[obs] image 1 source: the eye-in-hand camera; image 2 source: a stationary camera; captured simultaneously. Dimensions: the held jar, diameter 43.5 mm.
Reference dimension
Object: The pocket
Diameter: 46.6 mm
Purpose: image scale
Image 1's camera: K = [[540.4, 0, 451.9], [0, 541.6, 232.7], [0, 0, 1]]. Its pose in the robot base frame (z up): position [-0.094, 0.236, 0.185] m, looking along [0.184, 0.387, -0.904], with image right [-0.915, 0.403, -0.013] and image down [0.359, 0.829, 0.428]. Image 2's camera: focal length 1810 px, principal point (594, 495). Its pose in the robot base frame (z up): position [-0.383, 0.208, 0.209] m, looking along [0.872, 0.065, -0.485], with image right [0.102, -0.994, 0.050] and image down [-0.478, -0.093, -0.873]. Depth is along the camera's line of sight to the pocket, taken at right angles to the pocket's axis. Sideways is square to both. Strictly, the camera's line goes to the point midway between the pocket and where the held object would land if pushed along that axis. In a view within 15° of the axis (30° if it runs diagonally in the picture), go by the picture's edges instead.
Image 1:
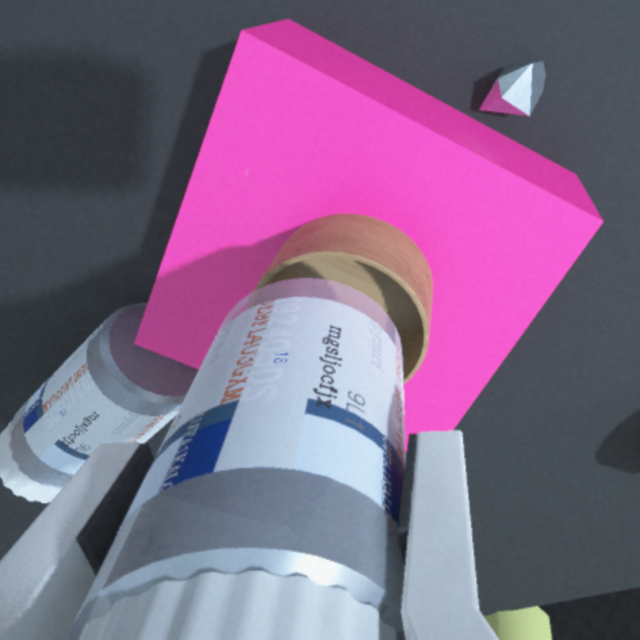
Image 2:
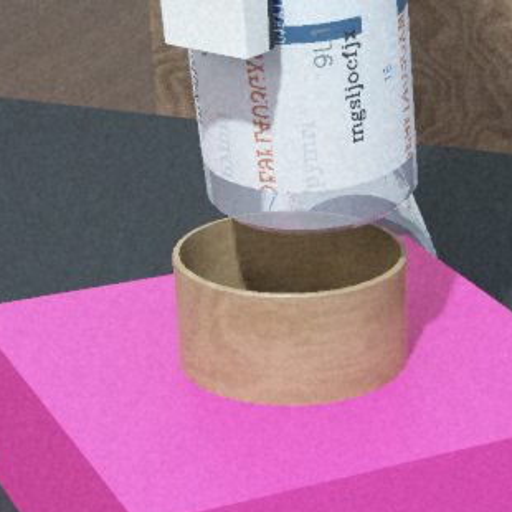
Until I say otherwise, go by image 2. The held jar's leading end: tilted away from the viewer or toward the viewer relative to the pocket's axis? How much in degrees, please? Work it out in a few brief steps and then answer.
If it were straight, the held jar would be seen about 70° from end-on
It's seen about 65° from end-on
Its rear end leans 70 - 65 = 5° toward the viewer, so its leading end points away from the viewer
Final answer: 5° away
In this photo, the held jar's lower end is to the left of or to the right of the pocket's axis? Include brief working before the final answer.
Leading end at (313, 190), pocket at (291, 250)
Gap along the axis ≈ 13.3 mm
Pushed straight in, it lands at (315, 250)
Its miss has a component of 24.4 px to the right
Scale that way ≈ 4.77 px/mm
Offset = 24.4 / 4.77 = 5.1 mm
Final answer: right
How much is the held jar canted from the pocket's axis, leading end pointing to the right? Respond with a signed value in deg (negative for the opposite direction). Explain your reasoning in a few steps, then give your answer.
Leading end at (313, 190)
30 mm back along its center line: (300, 53)
If it were straight, that would be at (310, 48)
The difference has a component of 9.5 px to the left
At about 5.06 px/mm, that's 9.5 / 5.06 = 1.9 mm
Its rear end leans asin(1.9 / 30) = 4° that way, so its leading end points to the right
Final answer: 4
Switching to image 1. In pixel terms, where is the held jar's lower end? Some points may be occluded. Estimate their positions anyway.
(312, 352)
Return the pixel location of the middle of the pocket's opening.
(337, 333)
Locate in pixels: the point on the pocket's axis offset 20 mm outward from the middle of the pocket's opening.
(320, 384)
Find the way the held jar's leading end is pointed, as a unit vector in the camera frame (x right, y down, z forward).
[-0.10, -0.41, 0.90]
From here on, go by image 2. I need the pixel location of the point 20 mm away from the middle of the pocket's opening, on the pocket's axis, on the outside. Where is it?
(288, 159)
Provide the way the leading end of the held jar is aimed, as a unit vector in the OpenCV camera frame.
[0.00, 0.82, 0.58]
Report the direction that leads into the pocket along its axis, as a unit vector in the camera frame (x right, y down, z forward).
[-0.05, 0.87, 0.48]
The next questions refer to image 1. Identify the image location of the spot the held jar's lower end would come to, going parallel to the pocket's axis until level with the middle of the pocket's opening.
(324, 320)
